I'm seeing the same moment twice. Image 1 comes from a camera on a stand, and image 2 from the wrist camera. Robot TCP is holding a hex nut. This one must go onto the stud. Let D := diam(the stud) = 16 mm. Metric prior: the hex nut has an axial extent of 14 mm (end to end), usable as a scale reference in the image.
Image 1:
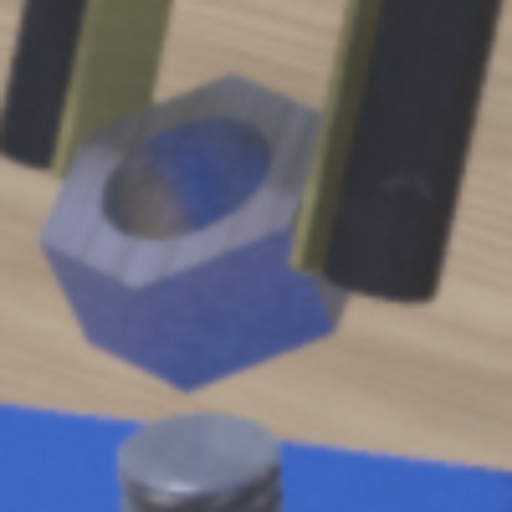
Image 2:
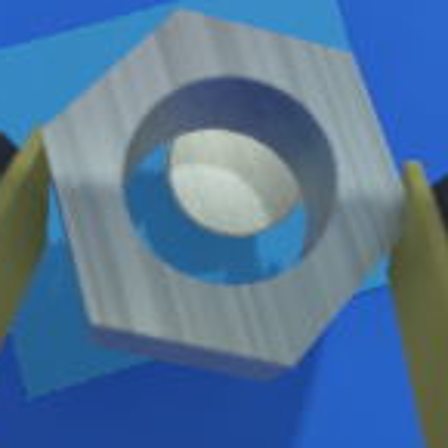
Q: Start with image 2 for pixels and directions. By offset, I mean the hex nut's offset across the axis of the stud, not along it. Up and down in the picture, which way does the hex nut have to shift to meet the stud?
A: Up
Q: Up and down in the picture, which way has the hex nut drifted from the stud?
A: Down
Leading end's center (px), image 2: (214, 218)
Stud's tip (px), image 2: (239, 164)
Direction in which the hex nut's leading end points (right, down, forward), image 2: [-0.21, 0.39, 0.89]
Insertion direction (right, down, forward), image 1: [0.01, 0.88, 0.48]
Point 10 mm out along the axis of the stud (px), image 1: (192, 354)
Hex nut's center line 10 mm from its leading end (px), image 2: (227, 188)
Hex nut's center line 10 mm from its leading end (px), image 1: (199, 207)
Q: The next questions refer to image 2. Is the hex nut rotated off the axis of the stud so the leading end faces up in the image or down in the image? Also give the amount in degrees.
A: 20 degrees down
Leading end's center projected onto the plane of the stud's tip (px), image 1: (244, 438)
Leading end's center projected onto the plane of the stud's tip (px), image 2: (214, 201)
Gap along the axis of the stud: 1.62 cm
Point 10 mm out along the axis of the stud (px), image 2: (241, 170)
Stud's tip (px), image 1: (198, 448)
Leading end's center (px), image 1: (235, 285)
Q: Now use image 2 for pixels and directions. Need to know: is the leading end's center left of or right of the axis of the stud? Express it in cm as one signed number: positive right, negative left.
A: -0.25
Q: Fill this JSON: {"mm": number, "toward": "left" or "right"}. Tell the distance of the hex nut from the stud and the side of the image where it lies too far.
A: {"mm": 2.5, "toward": "left"}
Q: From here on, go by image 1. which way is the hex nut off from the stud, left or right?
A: right
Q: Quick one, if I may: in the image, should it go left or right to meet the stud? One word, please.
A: left
